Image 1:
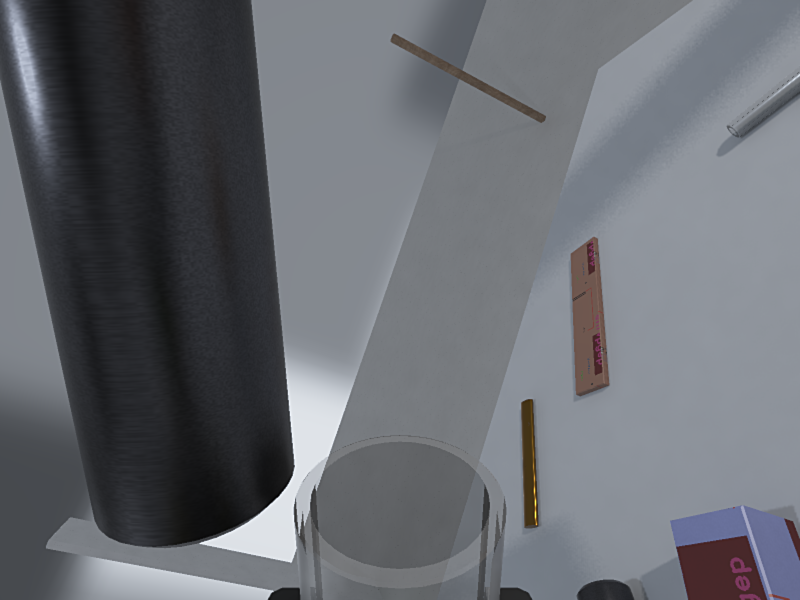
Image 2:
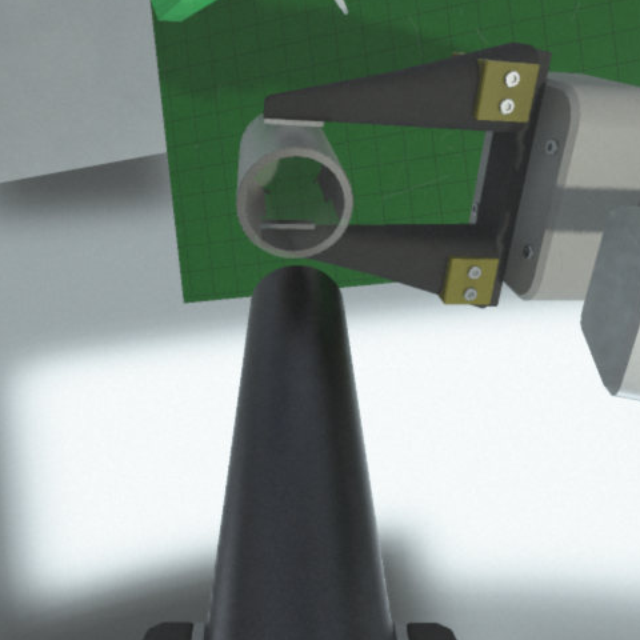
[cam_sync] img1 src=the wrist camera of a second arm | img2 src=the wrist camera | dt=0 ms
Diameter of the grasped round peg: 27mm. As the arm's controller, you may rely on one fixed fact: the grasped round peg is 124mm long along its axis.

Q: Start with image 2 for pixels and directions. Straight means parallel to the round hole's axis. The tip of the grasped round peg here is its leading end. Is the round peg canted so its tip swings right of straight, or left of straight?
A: Right
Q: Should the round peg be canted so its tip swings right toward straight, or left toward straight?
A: Left
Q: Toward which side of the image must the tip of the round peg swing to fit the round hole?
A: Left
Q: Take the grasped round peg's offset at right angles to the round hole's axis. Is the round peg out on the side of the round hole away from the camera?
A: Yes
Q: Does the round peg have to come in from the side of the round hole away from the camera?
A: Yes
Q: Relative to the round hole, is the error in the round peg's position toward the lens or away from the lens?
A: Away from the lens
